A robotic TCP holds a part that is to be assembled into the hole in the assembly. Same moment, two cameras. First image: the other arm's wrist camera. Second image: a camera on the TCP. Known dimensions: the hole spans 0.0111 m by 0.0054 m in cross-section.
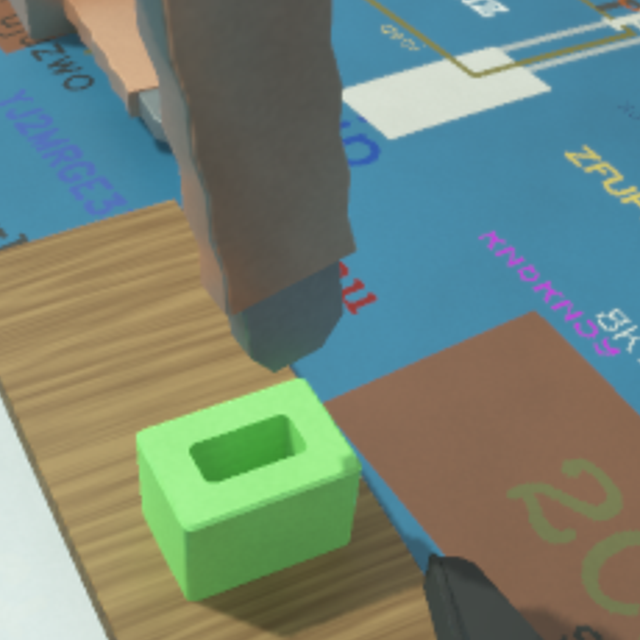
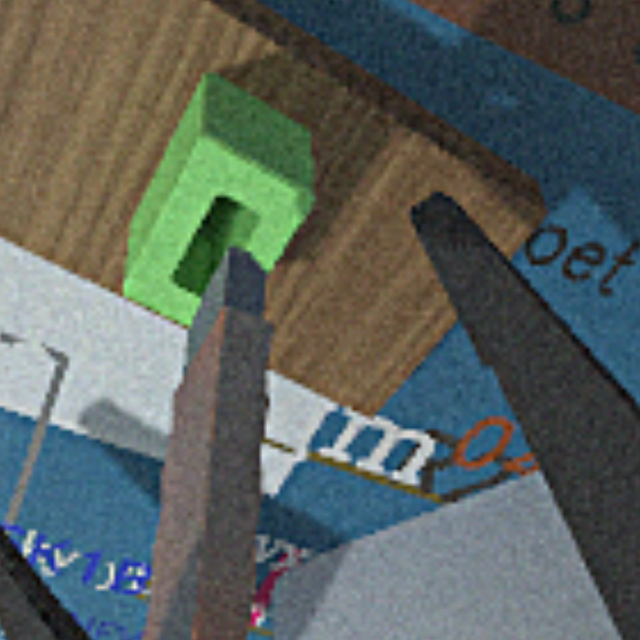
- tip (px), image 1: [292, 352]
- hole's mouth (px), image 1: [248, 448]
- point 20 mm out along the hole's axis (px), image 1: [252, 301]
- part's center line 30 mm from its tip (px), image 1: [252, 104]
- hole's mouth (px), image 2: [214, 249]
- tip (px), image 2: [229, 269]
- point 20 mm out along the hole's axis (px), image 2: [210, 368]
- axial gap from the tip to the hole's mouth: 11 mm
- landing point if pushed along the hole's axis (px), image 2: [230, 207]
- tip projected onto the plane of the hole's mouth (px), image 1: [287, 428]

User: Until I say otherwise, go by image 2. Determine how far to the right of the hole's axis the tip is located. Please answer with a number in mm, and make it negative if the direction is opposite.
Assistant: 2

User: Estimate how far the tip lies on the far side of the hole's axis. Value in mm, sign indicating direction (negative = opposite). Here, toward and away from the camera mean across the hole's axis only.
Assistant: -4

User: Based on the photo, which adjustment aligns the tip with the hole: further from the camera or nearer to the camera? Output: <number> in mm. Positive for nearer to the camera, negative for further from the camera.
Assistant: -4

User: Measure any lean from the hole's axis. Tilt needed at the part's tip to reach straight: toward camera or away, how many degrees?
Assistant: Away, 9°

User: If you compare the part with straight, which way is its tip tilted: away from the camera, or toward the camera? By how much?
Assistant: Toward the camera, 9 degrees

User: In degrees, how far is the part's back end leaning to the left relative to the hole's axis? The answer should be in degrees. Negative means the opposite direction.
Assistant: 3

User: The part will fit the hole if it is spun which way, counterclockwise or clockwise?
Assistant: clockwise

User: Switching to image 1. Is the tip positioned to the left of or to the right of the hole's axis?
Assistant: right

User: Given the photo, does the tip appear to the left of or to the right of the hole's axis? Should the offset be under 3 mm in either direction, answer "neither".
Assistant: right
